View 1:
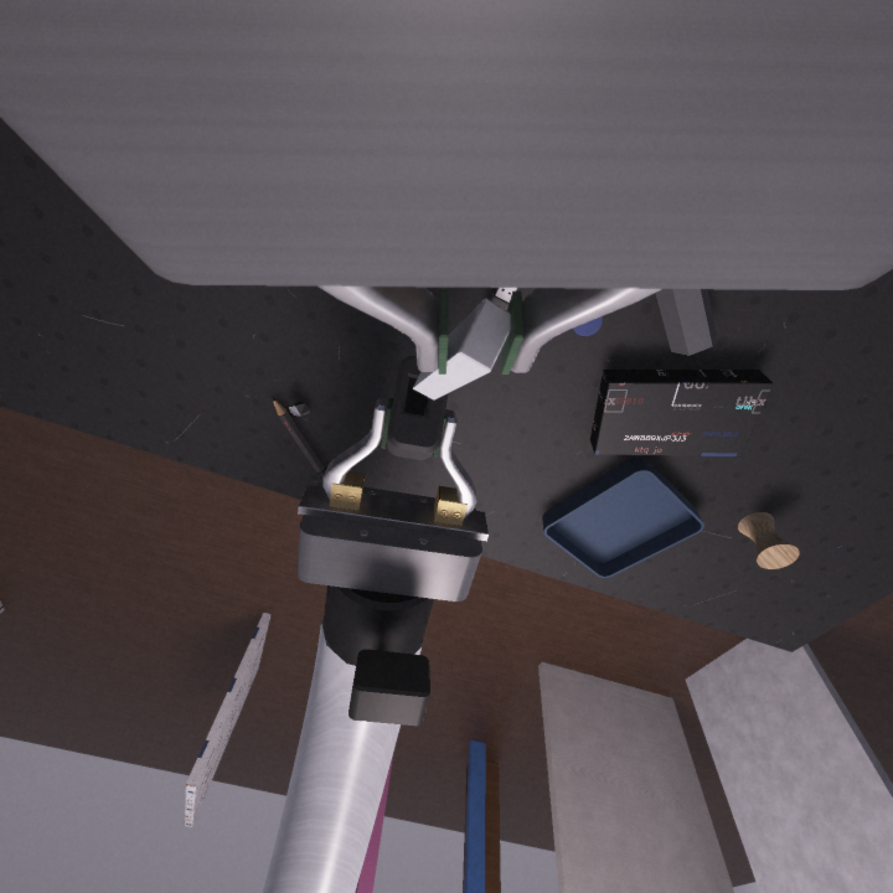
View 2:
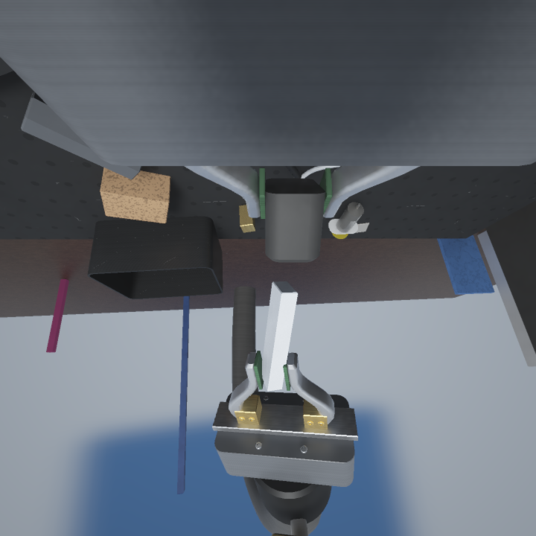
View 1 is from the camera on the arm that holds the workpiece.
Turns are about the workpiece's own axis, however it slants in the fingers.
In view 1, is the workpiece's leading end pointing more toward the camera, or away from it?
Away
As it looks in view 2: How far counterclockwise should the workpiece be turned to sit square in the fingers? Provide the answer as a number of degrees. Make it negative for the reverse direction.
-27
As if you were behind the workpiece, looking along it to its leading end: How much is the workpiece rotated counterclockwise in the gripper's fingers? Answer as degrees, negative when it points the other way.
-27
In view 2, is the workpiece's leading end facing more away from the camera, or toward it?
Toward
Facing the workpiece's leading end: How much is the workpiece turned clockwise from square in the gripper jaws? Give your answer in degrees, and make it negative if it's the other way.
-27
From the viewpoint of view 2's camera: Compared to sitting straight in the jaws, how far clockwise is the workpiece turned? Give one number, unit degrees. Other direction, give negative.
-27
